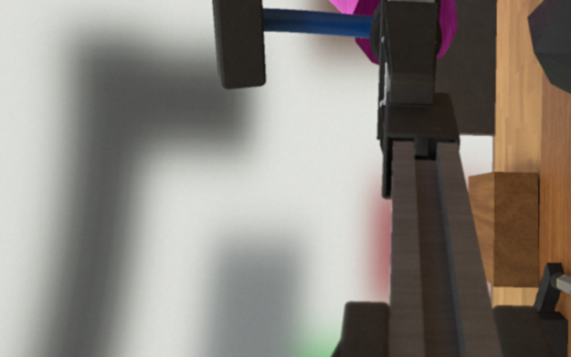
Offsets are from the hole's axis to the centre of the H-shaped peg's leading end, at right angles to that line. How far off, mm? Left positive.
-1.2 mm
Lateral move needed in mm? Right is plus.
-1.2 mm
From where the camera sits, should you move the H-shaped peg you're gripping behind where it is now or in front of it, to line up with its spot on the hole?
Behind
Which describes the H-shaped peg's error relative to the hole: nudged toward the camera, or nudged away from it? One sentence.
It's nudged toward the camera.
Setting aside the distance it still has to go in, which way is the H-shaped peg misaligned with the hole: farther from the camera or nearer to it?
Nearer
